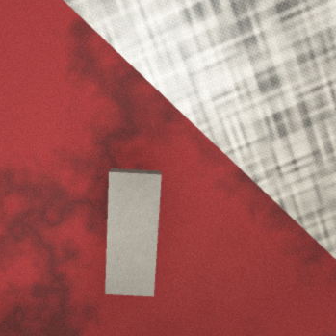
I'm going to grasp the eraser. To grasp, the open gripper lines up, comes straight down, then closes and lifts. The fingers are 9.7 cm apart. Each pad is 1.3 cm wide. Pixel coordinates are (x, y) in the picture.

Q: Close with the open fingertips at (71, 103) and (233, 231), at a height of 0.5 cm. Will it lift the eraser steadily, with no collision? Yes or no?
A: No
